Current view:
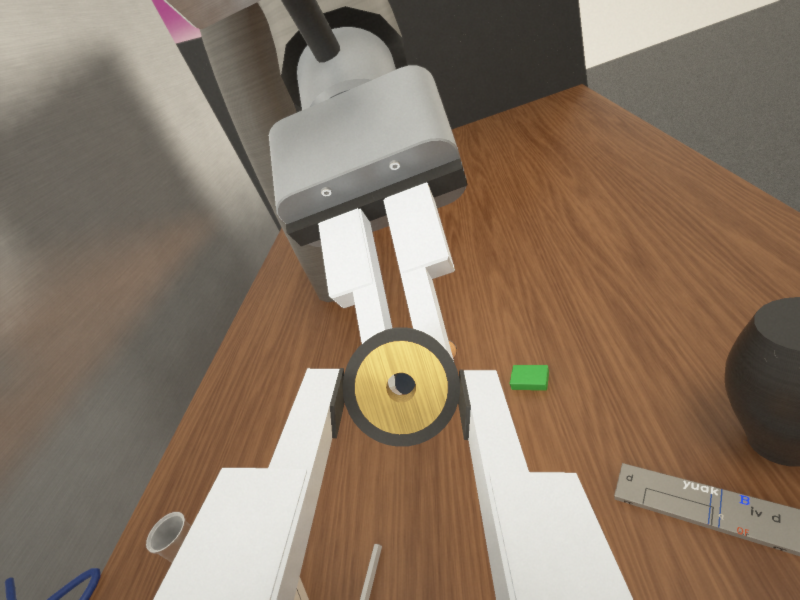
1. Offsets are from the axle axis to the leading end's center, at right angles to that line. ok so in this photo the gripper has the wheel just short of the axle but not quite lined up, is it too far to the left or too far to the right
too far to the left
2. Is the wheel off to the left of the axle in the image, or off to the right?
It's off to the left.
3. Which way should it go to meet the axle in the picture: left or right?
Right
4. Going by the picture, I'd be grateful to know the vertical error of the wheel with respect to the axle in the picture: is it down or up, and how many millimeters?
Up, 1.3 mm
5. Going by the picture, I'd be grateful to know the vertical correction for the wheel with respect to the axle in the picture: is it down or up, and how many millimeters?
Down, 1.3 mm
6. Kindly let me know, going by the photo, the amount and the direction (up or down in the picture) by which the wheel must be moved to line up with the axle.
Down, 1.3 mm
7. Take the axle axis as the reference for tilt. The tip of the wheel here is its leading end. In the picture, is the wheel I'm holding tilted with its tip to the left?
Yes
